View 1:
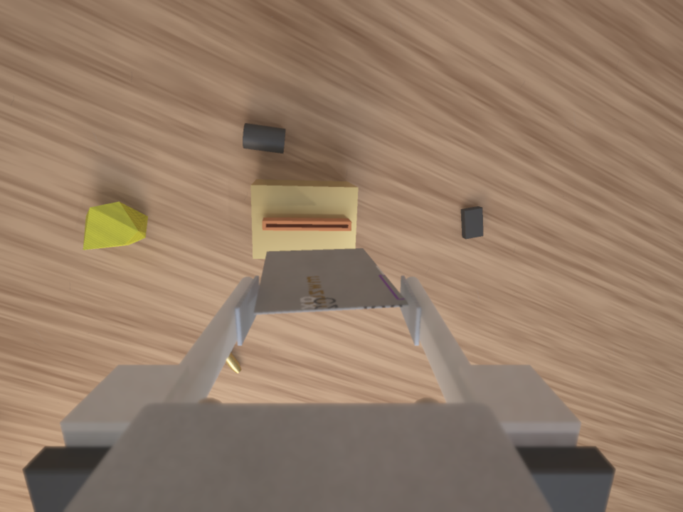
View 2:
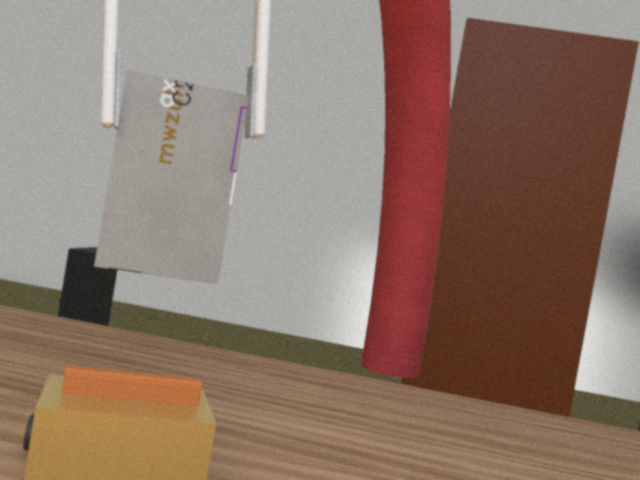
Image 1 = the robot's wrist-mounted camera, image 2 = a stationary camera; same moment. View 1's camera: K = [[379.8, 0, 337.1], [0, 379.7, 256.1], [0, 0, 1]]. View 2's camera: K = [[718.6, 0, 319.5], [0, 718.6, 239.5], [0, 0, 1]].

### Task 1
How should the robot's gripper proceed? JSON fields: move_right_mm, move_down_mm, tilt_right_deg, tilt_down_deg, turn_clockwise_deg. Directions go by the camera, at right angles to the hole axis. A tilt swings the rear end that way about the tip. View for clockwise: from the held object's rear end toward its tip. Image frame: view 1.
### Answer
{"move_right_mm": -2.0, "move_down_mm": -4.7, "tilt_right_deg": 0, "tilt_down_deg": 1, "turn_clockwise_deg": 2}
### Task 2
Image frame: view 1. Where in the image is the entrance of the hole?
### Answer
[307, 225]
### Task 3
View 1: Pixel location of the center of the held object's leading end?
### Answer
[315, 250]
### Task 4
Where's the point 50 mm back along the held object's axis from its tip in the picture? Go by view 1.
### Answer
[323, 277]
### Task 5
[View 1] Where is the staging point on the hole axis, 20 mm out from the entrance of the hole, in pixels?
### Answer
[309, 232]
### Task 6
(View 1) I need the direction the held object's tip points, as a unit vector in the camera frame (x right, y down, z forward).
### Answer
[-0.13, -0.25, 0.96]
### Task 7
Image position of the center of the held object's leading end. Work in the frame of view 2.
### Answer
[157, 275]
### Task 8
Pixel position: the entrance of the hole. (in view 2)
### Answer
[135, 374]
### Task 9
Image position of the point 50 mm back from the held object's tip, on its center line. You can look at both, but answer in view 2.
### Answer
[176, 163]
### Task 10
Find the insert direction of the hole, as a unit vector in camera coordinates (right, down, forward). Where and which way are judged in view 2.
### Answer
[-0.17, 0.98, 0.03]
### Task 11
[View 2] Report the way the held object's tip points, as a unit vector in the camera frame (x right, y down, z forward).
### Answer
[-0.17, 0.99, 0.01]
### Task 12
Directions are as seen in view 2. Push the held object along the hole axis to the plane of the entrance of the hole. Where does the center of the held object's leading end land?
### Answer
[140, 377]
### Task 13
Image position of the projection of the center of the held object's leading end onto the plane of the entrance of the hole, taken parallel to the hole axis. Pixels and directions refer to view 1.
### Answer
[310, 232]
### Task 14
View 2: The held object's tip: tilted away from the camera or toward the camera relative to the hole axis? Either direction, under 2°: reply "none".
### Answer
none
